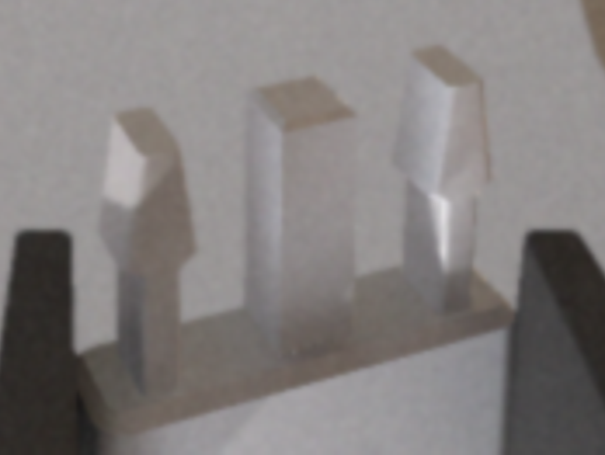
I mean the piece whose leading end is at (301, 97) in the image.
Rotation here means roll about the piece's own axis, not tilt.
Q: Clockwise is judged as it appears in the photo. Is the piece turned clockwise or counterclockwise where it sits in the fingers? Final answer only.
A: Counterclockwise
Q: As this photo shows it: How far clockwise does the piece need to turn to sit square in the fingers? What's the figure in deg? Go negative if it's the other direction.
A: +18.5
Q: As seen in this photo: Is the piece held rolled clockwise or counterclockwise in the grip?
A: Counterclockwise
